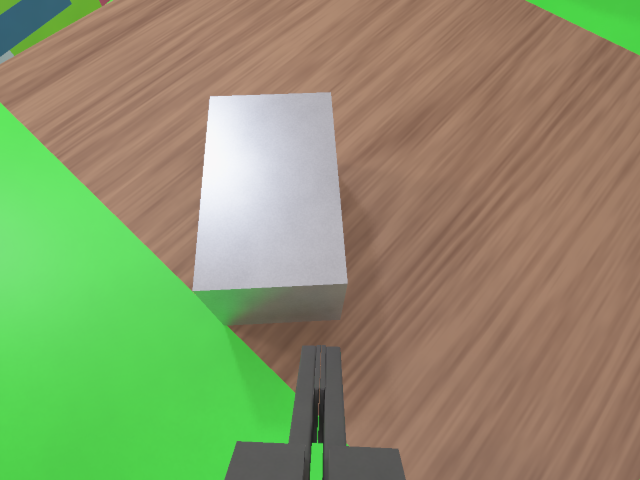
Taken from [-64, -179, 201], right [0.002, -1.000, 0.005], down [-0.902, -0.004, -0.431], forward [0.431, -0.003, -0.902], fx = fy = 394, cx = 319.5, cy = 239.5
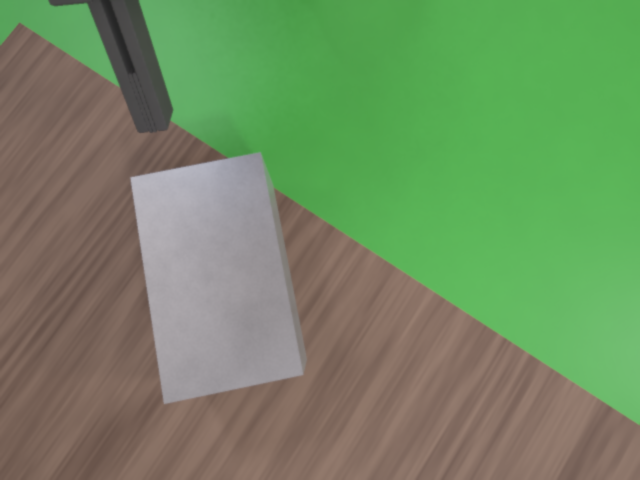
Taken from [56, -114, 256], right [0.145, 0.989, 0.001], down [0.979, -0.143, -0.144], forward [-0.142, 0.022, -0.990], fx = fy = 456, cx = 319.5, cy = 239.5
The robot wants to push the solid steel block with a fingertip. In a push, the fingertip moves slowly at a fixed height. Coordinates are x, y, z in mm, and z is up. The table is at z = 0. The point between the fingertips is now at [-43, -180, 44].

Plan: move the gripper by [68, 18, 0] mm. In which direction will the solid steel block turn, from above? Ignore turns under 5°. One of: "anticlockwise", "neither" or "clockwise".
neither

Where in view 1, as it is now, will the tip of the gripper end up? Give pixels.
[280, 212]
